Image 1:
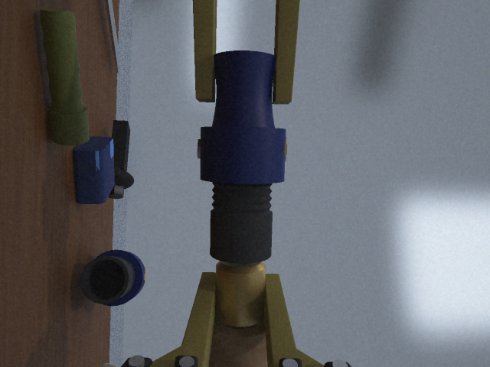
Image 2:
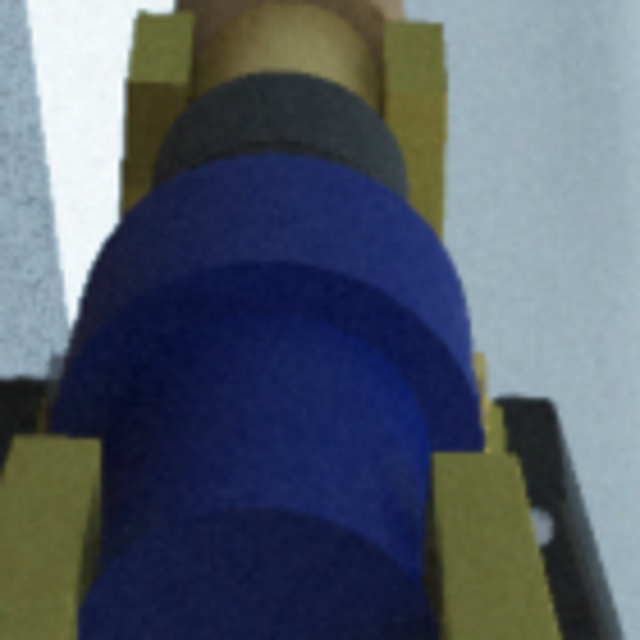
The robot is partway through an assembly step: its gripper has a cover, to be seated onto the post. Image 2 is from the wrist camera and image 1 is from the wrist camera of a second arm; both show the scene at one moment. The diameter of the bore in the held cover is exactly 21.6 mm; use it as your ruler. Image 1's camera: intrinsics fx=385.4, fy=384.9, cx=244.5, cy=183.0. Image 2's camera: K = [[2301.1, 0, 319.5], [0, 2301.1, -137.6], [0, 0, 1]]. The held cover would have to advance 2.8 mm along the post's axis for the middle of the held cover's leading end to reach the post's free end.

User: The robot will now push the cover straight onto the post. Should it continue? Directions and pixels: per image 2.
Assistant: Yes. It's lined up and straight, so guide it straight on.
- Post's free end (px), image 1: (240, 260)
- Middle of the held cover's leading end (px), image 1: (240, 254)
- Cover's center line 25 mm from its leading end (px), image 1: (241, 195)
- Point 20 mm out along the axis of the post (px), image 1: (242, 214)
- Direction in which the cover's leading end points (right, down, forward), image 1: [-0.02, 0.99, 0.10]
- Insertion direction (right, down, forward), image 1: [-0.03, 0.99, 0.11]
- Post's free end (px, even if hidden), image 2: (282, 177)
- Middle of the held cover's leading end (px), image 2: (280, 189)
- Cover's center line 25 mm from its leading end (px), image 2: (274, 301)
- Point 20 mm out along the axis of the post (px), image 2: (279, 265)
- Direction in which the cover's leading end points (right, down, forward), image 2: [0.00, -0.27, 0.96]
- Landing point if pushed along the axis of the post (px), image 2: (280, 177)
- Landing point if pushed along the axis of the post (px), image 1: (240, 260)
